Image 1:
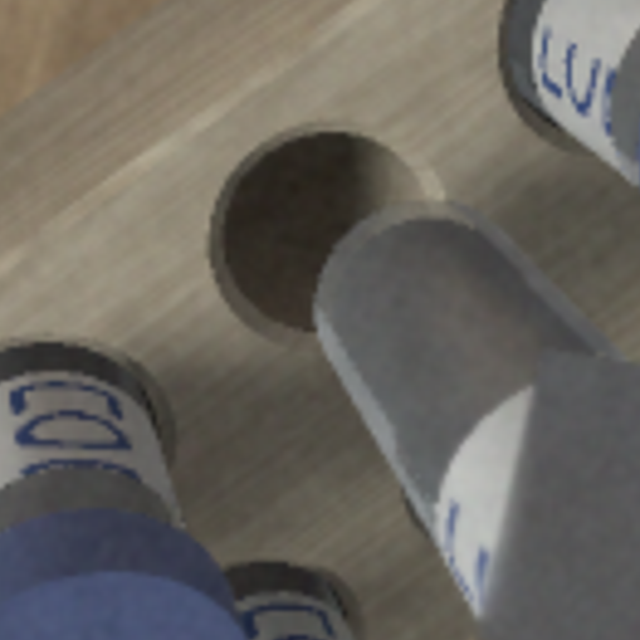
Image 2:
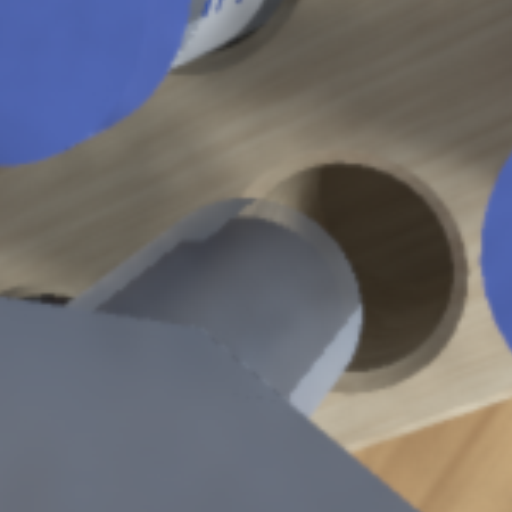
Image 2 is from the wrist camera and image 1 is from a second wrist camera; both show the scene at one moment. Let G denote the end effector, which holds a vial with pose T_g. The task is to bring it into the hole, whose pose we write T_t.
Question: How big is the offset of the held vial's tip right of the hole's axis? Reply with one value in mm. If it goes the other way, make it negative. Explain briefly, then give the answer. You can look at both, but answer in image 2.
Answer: Tip at [252, 305], hole at [339, 274]
Gap along the axis ≈ 18.2 mm
Pushed straight in, it lands at [296, 260]
Its miss has a component of 43.9 px left
Scale that way ≈ 8.35 px/mm
Offset = 43.9 / 8.35 = 5.3 mm
=> -5.3

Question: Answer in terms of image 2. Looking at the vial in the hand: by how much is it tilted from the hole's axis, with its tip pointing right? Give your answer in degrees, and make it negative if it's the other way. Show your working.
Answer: Tip at [252, 305]
10 mm back along its center line: [225, 333]
If it were straight, that would be at [225, 333]
The difference has a component of 0.0 px right
At about 9.38 px/mm, that's 0.0 / 9.38 = 0.0 mm
Its tail end leans asin(0.0 / 10) = 0° that way
=> 0
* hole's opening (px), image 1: [333, 240]
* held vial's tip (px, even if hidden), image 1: [419, 299]
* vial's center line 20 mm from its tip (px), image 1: [475, 373]
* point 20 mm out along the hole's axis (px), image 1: [377, 304]
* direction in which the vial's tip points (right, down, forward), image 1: [-0.39, -0.47, 0.79]
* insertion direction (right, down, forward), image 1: [-0.39, -0.47, 0.79]
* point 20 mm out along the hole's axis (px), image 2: [294, 325]
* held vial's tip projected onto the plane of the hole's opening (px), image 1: [376, 242]
